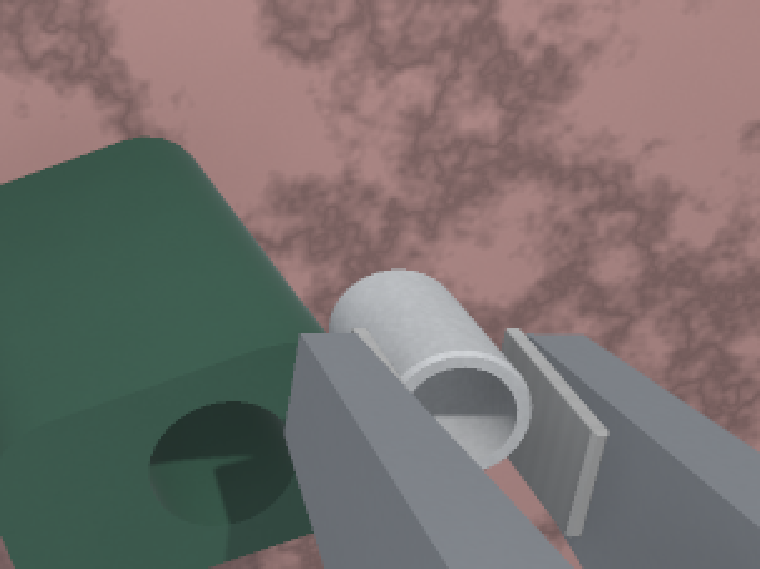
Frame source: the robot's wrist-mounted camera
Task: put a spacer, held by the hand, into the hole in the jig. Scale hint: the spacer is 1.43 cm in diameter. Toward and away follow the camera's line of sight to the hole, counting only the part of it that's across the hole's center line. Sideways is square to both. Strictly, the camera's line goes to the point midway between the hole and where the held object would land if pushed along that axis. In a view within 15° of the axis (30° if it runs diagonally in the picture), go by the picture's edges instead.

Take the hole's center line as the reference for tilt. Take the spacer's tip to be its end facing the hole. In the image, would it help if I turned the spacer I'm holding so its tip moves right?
No
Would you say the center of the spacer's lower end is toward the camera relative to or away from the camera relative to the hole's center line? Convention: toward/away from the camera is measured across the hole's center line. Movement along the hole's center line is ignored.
Toward
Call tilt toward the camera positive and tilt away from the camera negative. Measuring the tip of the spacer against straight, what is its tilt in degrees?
-6°
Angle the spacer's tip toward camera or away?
toward
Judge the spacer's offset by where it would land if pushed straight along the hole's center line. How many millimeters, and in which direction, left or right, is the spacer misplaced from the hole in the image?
25.3 mm, right
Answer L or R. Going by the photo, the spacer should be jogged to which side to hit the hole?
L
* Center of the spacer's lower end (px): (394, 327)
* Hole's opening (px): (223, 464)
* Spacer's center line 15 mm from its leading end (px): (455, 410)
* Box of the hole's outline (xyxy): [149, 401, 296, 526]
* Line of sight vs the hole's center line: 45°
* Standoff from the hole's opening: 5.1 mm
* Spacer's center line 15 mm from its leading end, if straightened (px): (470, 416)
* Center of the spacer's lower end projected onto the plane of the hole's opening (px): (371, 300)
